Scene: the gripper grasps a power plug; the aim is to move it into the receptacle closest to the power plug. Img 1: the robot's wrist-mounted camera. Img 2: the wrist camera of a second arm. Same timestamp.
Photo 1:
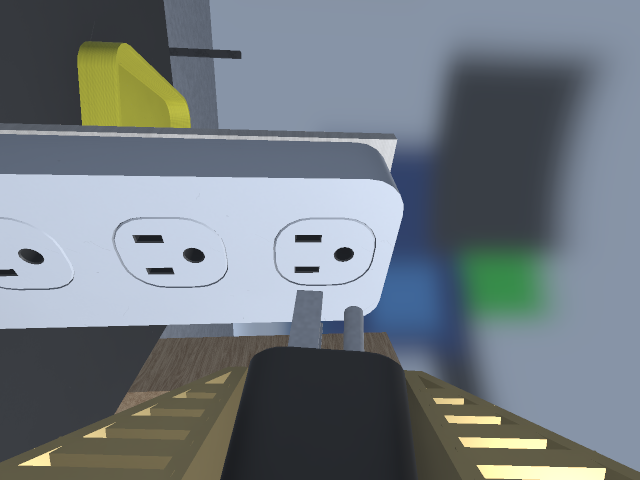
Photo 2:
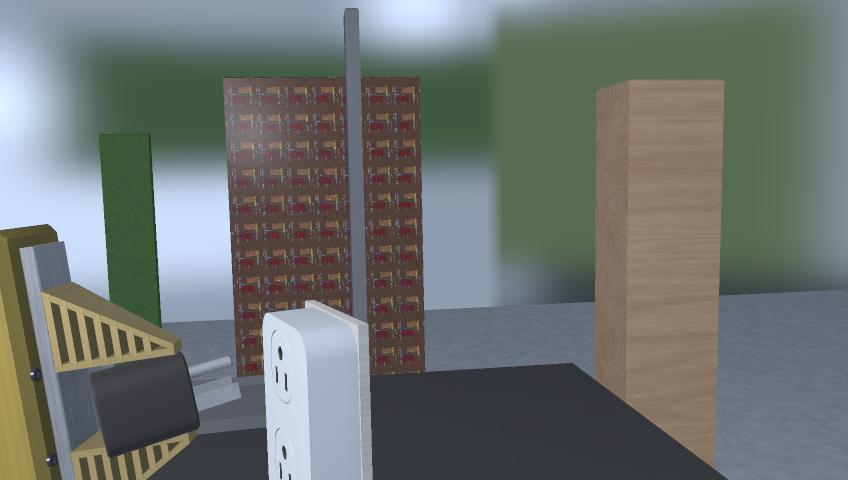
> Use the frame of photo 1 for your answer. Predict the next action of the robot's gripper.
Swing the power plug's rear end 8.2° to the right, pivoting on its tip. Twist it 3.3° clockwise, as seen from its rear end. Then slide it straight in.
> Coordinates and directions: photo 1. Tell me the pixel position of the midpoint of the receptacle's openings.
[324, 254]
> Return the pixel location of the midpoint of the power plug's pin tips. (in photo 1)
[330, 309]
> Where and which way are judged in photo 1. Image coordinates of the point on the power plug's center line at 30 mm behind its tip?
[322, 437]
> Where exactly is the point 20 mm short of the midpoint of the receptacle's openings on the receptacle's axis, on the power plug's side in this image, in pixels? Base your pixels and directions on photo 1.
[330, 308]
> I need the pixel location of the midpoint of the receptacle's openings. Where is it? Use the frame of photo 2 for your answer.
[280, 366]
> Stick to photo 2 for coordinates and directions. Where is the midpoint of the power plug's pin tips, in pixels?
[234, 374]
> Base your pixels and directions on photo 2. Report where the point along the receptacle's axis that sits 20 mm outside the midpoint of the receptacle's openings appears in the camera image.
[234, 374]
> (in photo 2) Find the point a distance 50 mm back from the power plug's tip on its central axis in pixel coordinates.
[104, 413]
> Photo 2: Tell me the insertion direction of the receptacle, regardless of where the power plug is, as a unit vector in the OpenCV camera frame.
[0.87, -0.07, 0.48]
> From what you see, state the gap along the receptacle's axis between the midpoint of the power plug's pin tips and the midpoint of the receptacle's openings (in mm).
20.1 mm
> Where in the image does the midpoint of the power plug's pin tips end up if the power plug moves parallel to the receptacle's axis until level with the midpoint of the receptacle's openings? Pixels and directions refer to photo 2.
[280, 366]
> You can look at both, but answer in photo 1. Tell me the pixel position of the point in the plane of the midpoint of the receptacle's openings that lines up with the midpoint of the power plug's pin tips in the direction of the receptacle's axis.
[324, 255]
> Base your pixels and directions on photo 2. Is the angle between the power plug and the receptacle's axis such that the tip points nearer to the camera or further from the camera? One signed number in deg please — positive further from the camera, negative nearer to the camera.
-2.7
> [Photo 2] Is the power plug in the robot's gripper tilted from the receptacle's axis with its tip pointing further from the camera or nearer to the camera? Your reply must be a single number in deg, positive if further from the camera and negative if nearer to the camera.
-2.7
